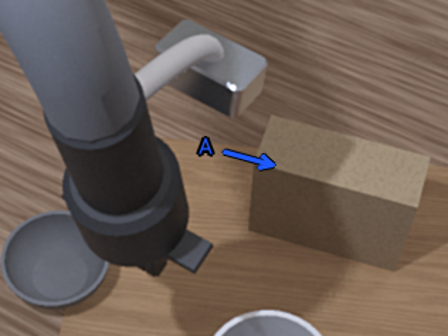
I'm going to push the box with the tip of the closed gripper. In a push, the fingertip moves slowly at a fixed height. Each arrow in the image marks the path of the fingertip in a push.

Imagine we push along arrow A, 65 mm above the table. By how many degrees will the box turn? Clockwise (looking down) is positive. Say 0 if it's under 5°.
0
